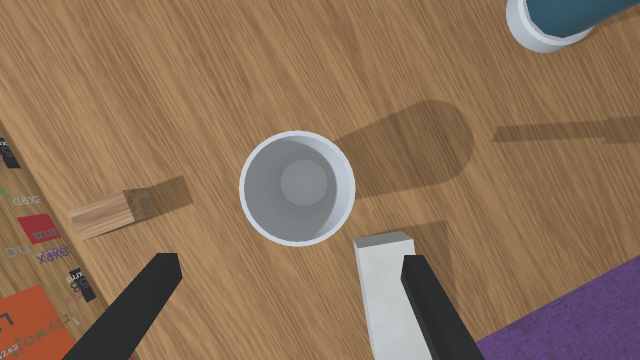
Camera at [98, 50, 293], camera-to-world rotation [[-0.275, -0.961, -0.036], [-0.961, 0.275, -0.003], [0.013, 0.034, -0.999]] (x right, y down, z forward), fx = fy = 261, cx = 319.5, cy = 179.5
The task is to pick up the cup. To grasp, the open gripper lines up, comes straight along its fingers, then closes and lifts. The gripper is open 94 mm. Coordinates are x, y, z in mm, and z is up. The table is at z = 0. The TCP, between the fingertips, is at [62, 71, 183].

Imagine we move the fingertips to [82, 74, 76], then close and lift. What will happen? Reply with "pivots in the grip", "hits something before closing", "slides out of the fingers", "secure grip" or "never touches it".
secure grip

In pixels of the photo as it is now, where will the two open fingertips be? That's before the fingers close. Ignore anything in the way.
[237, 196] and [350, 197]
